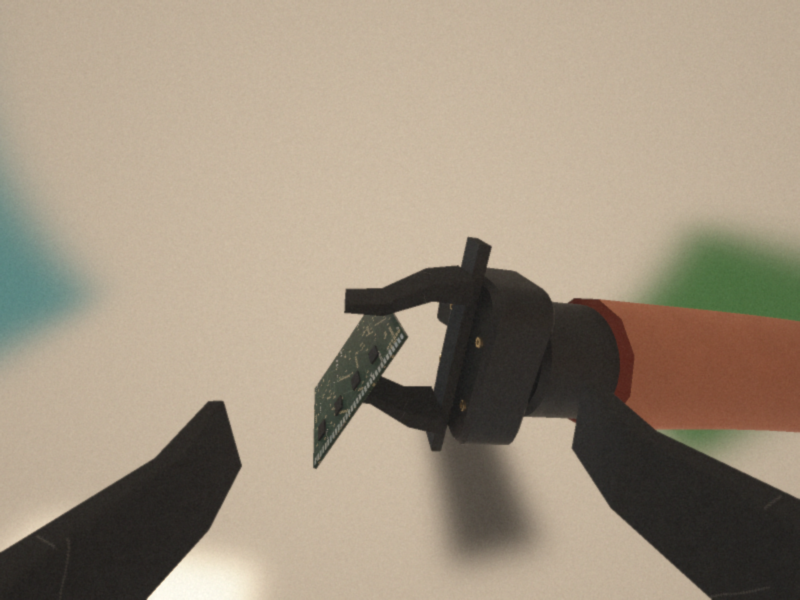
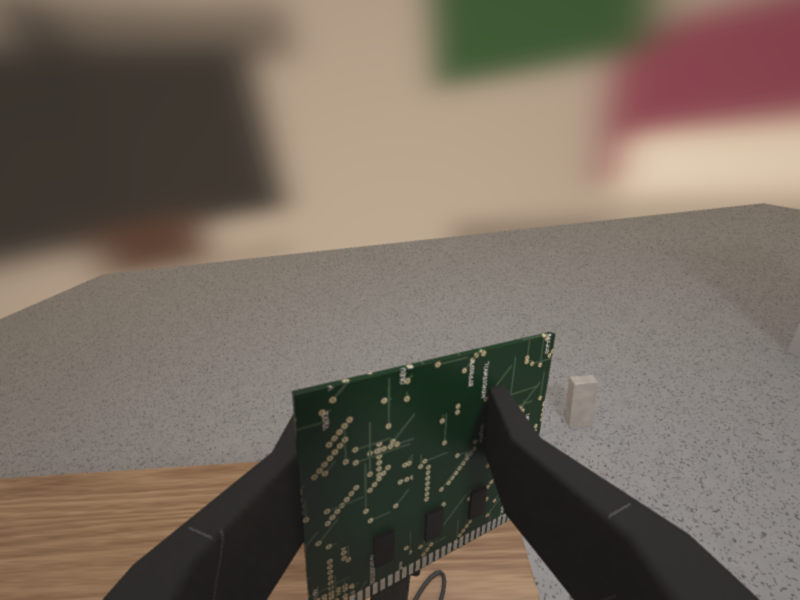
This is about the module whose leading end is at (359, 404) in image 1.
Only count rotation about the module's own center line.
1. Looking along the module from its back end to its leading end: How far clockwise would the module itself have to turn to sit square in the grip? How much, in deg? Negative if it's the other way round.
27

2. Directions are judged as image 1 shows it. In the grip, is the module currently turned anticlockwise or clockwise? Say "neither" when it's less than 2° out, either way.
clockwise

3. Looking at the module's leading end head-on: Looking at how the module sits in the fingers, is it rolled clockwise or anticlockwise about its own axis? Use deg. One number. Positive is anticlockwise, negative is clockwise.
-27
